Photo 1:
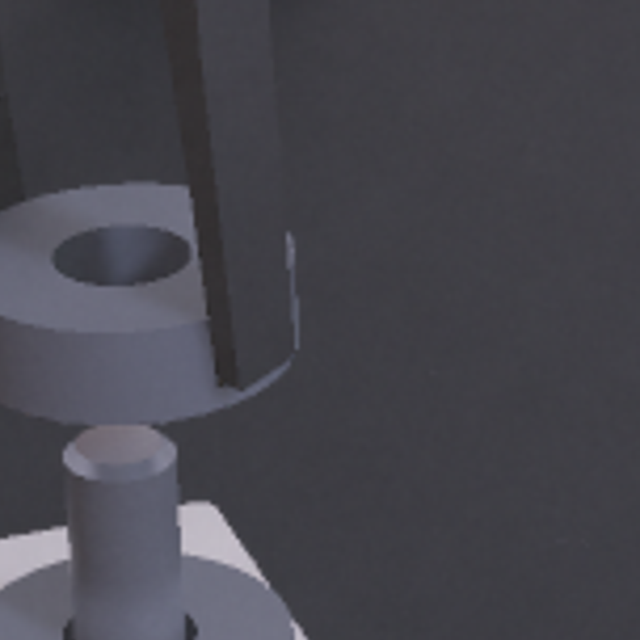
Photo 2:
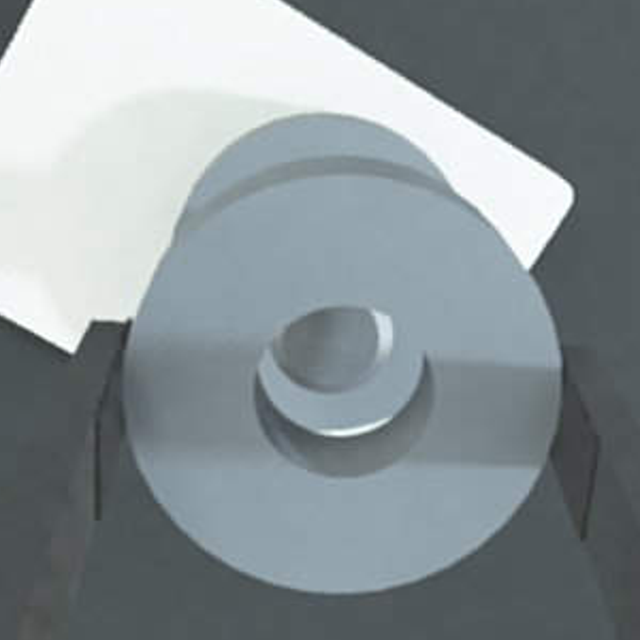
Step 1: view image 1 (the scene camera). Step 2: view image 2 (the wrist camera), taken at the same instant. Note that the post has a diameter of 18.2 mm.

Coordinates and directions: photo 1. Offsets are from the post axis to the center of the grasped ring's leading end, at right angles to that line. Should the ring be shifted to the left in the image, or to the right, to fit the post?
It should be shifted to the left.
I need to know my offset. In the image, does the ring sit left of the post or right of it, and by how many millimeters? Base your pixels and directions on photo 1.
Right of it, 2 mm
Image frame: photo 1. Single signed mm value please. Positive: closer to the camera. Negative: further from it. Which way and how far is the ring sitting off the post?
-1
